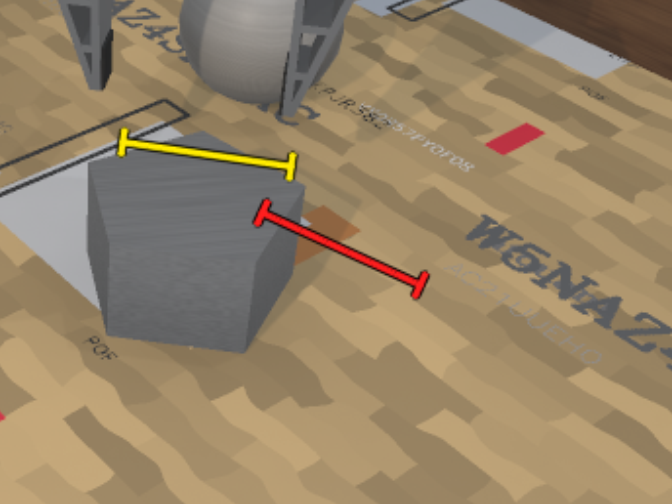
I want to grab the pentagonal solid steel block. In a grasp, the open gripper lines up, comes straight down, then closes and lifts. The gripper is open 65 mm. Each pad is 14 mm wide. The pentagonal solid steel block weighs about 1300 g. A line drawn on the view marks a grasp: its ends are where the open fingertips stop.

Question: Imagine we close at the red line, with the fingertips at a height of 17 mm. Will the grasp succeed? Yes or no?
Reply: No
